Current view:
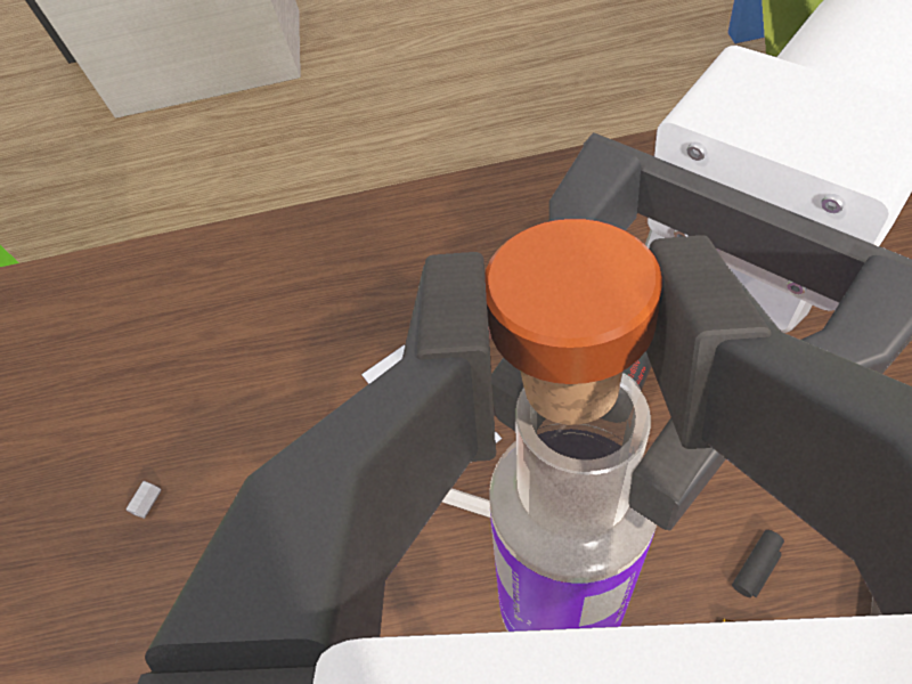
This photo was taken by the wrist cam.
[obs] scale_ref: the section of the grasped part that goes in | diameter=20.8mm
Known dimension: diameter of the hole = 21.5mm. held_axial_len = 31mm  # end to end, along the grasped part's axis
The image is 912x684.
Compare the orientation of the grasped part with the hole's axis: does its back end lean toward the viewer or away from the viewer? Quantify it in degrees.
Away, 1°

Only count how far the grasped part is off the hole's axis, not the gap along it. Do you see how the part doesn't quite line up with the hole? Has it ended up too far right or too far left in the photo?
It's ended up too far left.

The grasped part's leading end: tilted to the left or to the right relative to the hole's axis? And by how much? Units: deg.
Right, 3°

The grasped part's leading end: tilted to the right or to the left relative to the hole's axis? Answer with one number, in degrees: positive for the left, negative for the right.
-3

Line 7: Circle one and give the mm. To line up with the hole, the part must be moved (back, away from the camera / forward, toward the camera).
Forward, toward the camera, 1.6 mm
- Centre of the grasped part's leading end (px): (571, 384)
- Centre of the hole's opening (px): (582, 413)
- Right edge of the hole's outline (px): (635, 419)
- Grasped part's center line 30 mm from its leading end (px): (570, 280)
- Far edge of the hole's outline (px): (586, 371)
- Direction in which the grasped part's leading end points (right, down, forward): [0.13, 0.63, 0.77]
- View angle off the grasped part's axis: 35°
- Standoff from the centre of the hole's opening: 7.5 mm
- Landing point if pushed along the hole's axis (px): (569, 405)
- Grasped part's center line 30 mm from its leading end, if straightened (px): (580, 282)
